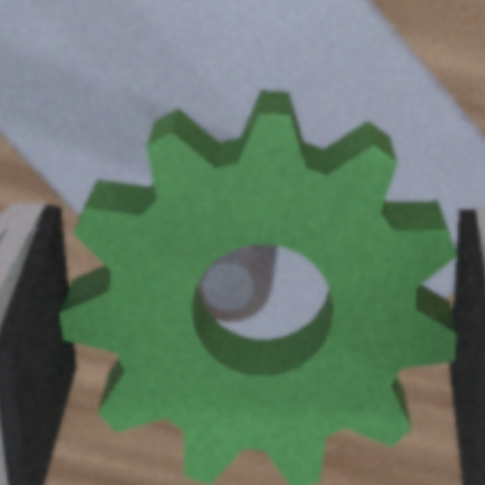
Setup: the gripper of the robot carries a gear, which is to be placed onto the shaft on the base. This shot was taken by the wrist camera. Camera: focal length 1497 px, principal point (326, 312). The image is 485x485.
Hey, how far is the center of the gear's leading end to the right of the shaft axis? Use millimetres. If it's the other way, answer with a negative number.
3.1
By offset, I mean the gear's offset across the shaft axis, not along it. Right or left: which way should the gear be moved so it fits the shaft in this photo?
left
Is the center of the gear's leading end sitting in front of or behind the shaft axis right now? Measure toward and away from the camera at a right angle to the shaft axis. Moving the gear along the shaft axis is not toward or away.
In front
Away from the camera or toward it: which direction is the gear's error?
Toward the camera.
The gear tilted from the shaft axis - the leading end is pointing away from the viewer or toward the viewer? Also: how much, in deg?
1° toward
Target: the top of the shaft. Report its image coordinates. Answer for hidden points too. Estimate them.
(227, 286)
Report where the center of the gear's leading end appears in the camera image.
(263, 277)
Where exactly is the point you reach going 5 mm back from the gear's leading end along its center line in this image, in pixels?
(262, 298)
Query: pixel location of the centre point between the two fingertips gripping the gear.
(261, 290)
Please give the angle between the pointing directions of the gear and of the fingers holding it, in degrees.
10
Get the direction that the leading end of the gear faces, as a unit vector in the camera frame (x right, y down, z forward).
[-0.03, -0.36, 0.93]
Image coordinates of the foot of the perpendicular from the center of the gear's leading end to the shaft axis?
(203, 397)
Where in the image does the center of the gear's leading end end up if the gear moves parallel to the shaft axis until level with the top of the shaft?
(277, 186)
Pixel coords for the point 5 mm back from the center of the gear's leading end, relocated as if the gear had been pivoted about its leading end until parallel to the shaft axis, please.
(260, 296)
